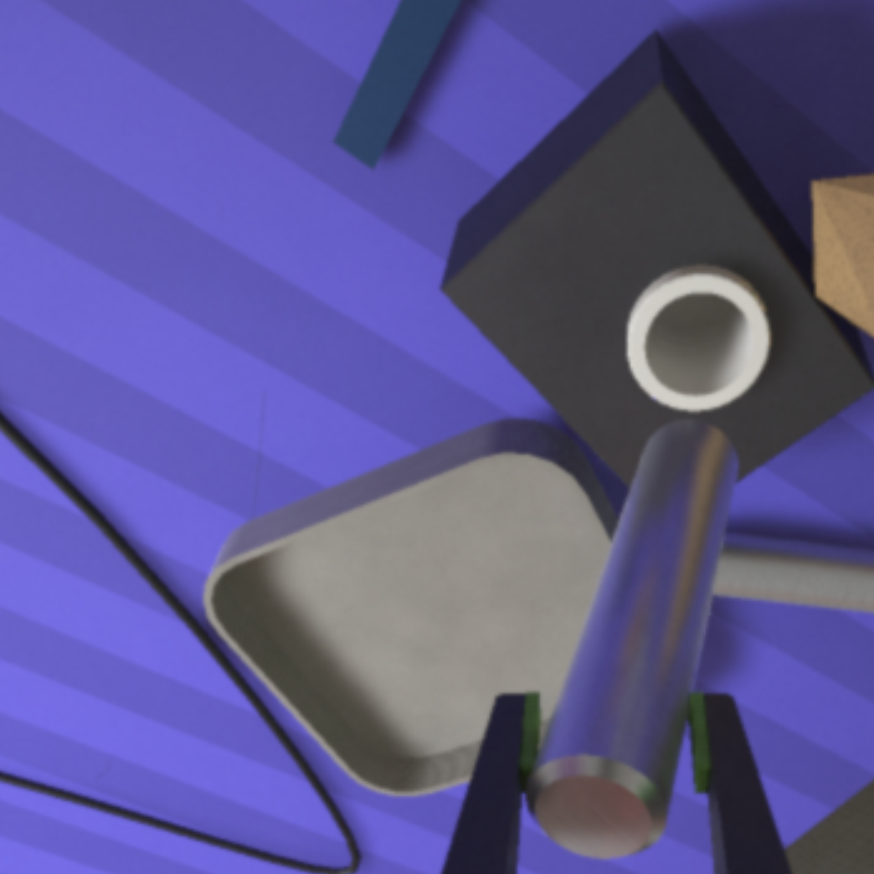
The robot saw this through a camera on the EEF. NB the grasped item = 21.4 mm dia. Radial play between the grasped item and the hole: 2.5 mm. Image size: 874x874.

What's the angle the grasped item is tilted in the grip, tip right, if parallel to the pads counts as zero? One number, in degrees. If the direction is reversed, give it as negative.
11
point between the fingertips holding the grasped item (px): (614, 704)
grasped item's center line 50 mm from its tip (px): (656, 585)

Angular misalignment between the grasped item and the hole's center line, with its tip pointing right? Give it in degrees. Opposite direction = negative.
10

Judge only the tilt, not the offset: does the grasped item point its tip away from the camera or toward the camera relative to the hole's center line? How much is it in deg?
away, 5°
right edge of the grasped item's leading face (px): (729, 458)
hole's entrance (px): (698, 346)
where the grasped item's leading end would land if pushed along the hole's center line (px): (682, 377)
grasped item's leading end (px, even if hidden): (691, 461)

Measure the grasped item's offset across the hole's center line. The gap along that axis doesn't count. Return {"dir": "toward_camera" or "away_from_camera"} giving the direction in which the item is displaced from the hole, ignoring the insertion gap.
{"dir": "away_from_camera"}

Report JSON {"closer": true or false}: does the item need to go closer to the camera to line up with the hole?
{"closer": true}
